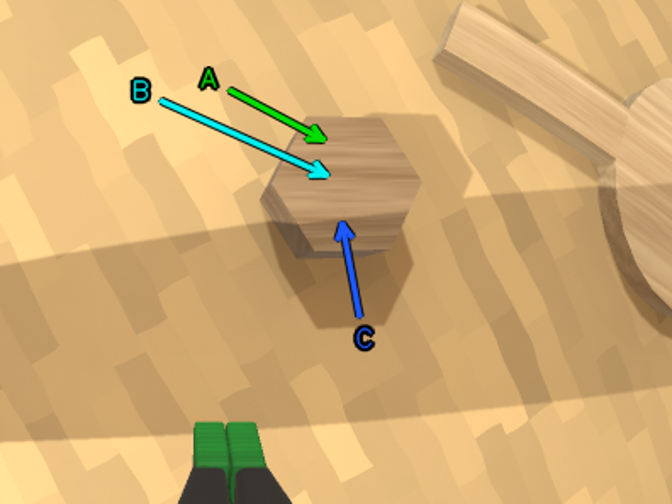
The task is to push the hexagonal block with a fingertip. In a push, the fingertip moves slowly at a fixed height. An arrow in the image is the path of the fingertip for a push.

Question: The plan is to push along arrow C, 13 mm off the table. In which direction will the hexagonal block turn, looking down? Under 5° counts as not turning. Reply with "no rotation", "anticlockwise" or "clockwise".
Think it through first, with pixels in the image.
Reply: The push goes from (359, 315) to (342, 224).
In the image, it goes mostly up.
The center of mass is at (337, 191).
The push's line passes through the center of mass.
Pushing up, through the center of mass, slides it with almost no turn.
Answer: no rotation
